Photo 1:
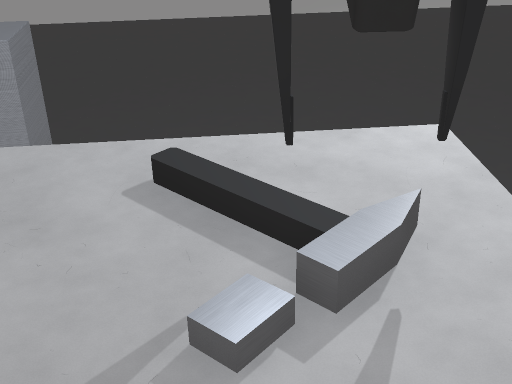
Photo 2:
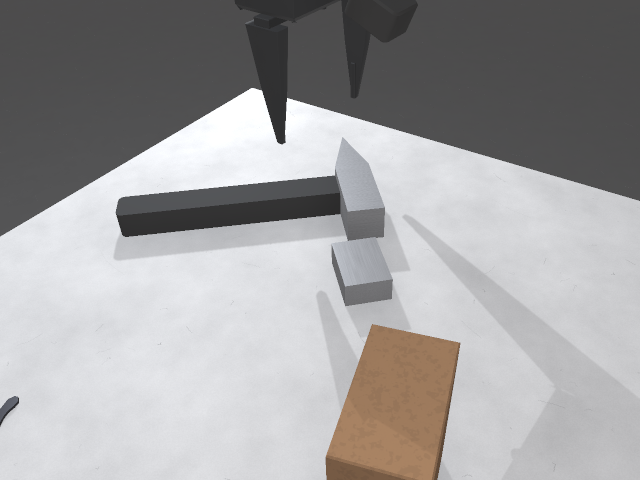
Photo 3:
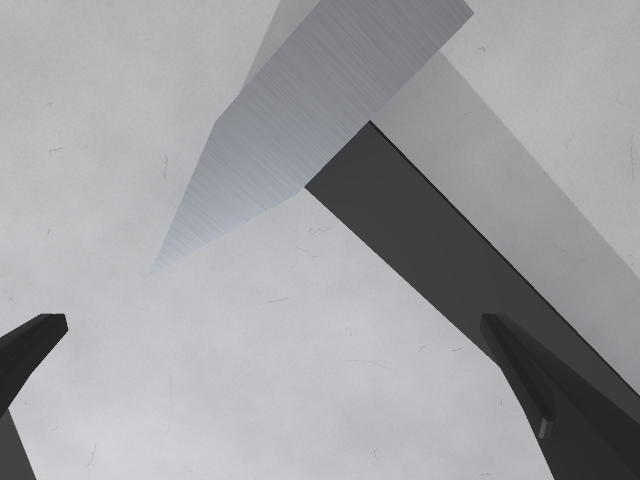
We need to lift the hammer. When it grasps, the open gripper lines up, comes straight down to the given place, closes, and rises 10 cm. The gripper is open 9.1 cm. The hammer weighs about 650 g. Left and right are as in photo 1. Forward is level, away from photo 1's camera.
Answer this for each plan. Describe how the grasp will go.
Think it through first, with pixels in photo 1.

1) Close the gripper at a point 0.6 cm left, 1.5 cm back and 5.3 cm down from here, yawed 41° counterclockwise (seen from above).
Open fingertips: (306, 254) and (397, 203)
Their height above the table: 1.4 cm
Way in: clear.
The fingers overlap it by 0.8 cm from their tips.
Width at the pads: 2.6 cm
Once gripped, the pads press on it head-on.
Weight: about 650 g
Center of mass: (349, 243), 1.0 cm horizontally from the middle of where it's gripped
The pads can hold that.
Answer: It's held firmly, and lifts cleanly.
